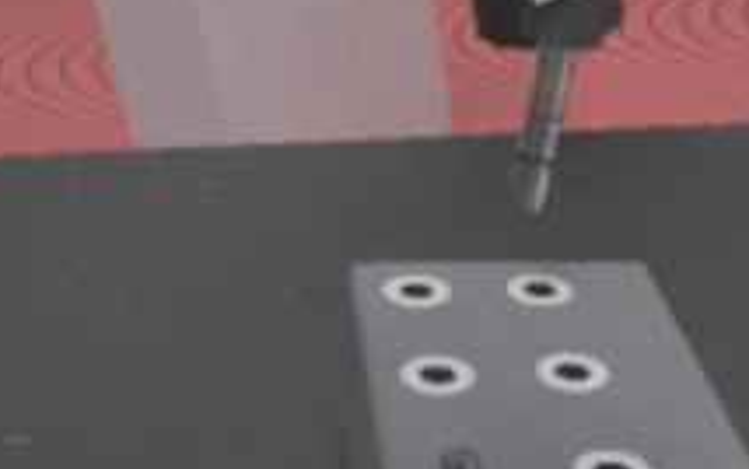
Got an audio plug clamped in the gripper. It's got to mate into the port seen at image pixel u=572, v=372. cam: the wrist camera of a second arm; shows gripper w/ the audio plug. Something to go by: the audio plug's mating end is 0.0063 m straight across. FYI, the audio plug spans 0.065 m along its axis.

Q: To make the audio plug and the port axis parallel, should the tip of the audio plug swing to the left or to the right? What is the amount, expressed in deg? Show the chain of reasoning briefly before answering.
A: Tip at (524, 206)
30 mm back along its center line: (561, 36)
If it were straight, that would be at (540, 33)
The difference has a component of 21.2 px to the right
At about 6.3 px/mm, that's 21.2 / 6.3 = 3.4 mm
Its back end leans asin(3.4 / 30) = 7° that way, so its tip points to the left
=> 7° right

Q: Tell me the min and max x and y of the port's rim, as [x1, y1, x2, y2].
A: [553, 362, 591, 381]

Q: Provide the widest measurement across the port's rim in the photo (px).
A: 38

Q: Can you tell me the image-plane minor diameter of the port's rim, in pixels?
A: 19

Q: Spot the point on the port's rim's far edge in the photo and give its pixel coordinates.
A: (573, 362)

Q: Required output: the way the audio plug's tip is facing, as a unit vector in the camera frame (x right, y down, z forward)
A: [-0.21, 0.85, 0.48]

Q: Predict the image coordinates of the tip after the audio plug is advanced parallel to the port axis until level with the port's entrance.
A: (511, 354)
